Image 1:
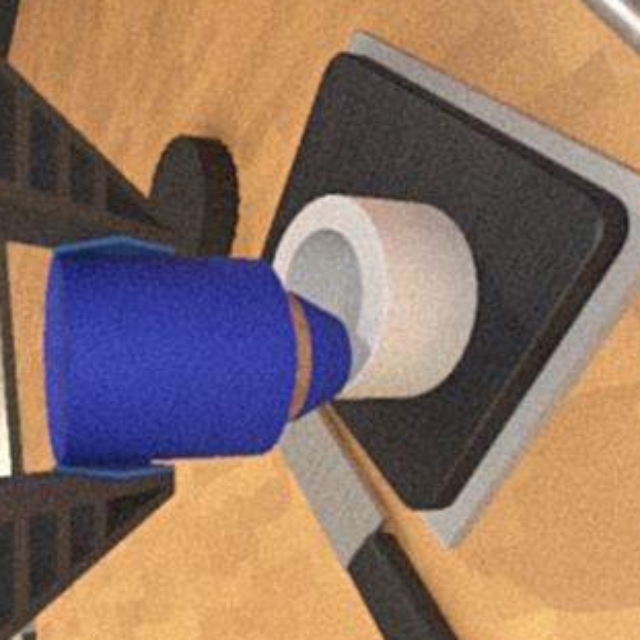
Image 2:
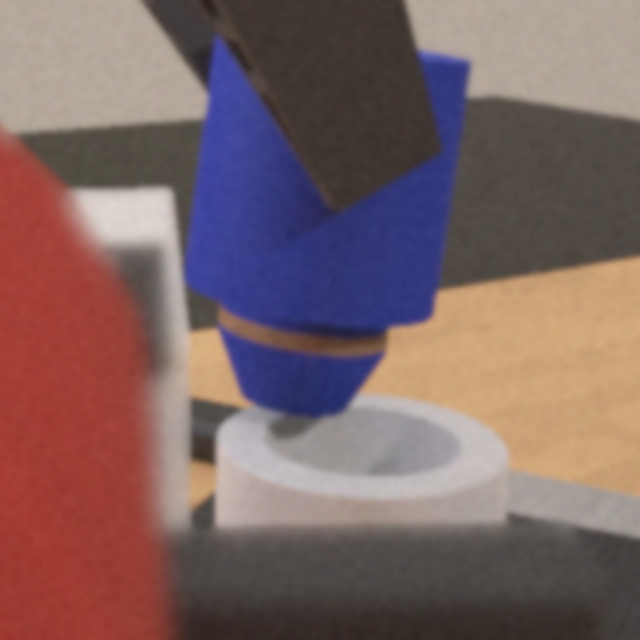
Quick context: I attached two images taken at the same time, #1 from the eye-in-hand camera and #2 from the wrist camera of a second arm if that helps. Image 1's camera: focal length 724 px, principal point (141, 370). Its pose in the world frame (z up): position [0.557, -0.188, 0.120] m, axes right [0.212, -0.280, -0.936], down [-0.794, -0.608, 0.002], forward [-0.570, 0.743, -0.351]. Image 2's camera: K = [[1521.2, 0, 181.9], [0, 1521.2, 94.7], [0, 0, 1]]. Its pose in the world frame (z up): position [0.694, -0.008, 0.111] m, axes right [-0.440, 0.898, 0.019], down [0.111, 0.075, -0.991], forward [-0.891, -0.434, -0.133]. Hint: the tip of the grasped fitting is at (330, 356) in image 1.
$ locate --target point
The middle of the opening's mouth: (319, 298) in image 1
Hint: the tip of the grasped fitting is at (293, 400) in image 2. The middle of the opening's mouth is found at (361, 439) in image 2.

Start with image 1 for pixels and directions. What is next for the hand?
Swing the grasped fitting's tail end 7° to the near side, pivoting on its leading end. Move the grasped fitting 11.8 mm toward the top of the picture and 7.8 mm to the far side. Then guide it straight in.
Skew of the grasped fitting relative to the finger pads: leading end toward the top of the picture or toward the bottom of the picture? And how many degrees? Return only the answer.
1° up
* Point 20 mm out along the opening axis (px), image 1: (233, 294)
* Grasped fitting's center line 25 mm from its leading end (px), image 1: (211, 357)
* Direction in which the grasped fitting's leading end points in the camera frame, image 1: [0.97, -0.02, 0.24]
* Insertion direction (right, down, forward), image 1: [0.94, 0.00, 0.35]
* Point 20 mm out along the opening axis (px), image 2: (366, 306)
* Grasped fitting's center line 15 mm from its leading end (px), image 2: (306, 304)
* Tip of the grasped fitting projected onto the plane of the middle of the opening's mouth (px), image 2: (292, 413)
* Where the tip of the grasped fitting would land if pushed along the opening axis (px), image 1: (339, 356)
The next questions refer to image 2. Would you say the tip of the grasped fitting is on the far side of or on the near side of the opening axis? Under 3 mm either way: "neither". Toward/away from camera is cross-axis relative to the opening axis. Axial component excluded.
Far side
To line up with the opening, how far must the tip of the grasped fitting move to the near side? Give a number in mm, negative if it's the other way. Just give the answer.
9.7
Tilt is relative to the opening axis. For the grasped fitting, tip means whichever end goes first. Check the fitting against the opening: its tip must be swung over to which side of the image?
Right
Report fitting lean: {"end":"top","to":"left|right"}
{"end":"top","to":"right"}
